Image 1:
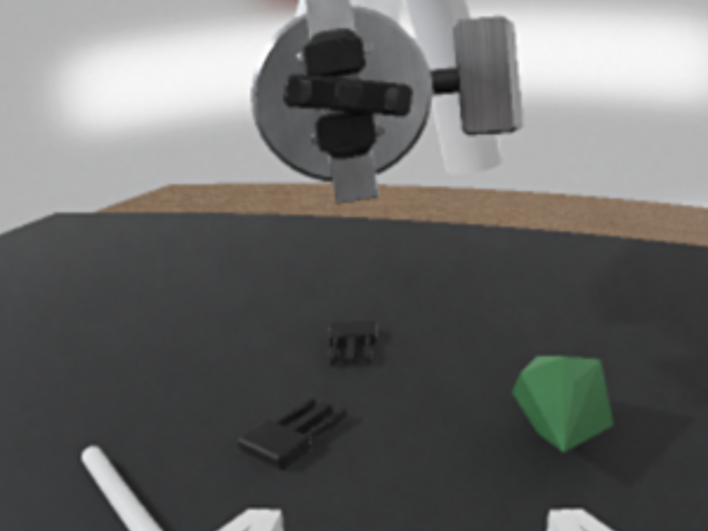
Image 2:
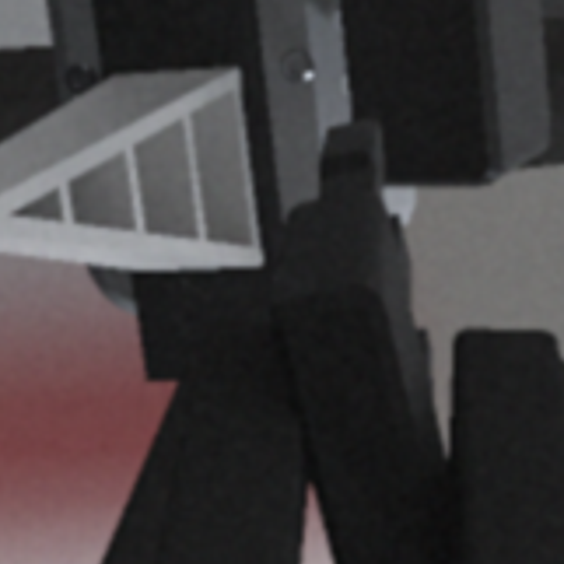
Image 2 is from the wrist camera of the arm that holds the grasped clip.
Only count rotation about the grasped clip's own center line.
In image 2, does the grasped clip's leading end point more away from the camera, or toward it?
away

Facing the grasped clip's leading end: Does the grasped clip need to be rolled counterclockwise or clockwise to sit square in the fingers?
counterclockwise

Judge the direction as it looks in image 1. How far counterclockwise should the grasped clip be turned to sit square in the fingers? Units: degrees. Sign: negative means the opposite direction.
14
